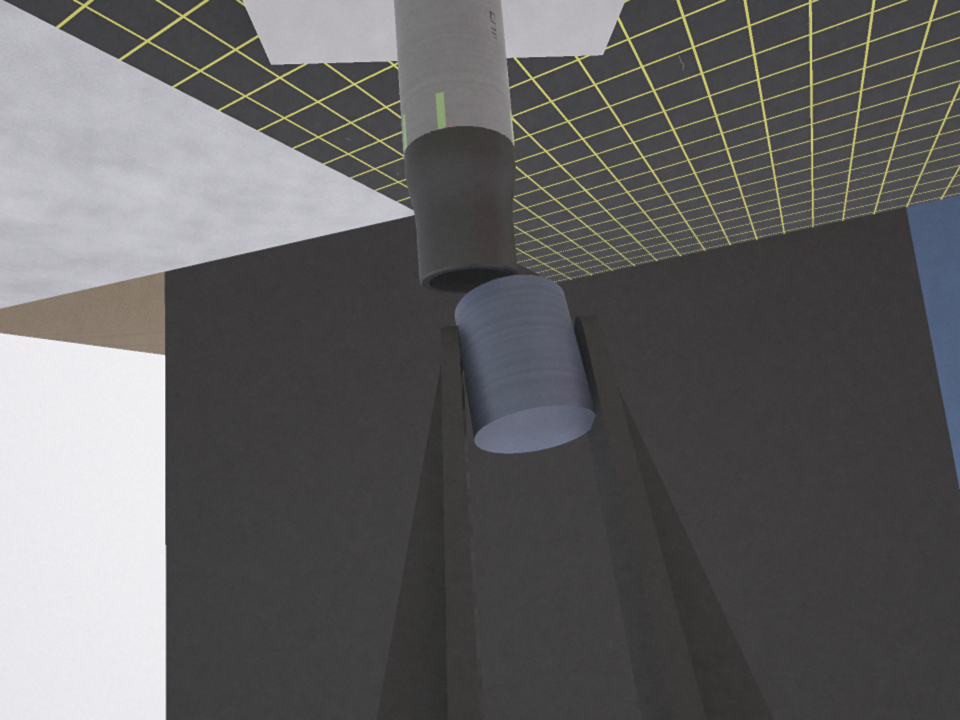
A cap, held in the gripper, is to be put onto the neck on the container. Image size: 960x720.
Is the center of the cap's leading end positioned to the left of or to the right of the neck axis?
right

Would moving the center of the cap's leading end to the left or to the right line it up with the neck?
left

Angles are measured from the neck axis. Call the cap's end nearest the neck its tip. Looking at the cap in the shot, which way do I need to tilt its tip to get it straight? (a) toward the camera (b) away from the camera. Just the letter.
a

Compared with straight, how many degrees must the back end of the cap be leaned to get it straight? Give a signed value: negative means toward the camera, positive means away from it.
+19°

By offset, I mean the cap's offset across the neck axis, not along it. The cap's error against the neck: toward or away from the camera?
Away

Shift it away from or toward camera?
Toward

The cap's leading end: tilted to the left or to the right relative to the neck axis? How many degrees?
left, 5°

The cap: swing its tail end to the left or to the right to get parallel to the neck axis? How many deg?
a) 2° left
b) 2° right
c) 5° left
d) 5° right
c

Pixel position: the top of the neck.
(469,280)

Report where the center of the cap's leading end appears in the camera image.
(509,307)

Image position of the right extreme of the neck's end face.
(516,276)

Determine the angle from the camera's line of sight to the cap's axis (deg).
58°

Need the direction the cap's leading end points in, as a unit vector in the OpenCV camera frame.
[-0.15, -0.87, 0.46]

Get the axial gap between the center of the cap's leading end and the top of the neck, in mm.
5 mm

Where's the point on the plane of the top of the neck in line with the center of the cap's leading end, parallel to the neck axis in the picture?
(507,284)

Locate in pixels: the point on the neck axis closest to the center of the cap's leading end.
(471,305)
